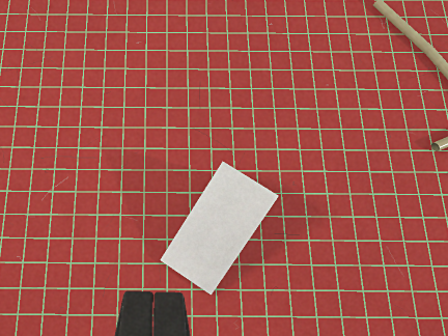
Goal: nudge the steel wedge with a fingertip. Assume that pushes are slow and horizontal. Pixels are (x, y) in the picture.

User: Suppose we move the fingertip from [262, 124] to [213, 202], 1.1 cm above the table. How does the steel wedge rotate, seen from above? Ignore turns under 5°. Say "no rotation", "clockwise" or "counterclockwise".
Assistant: counterclockwise
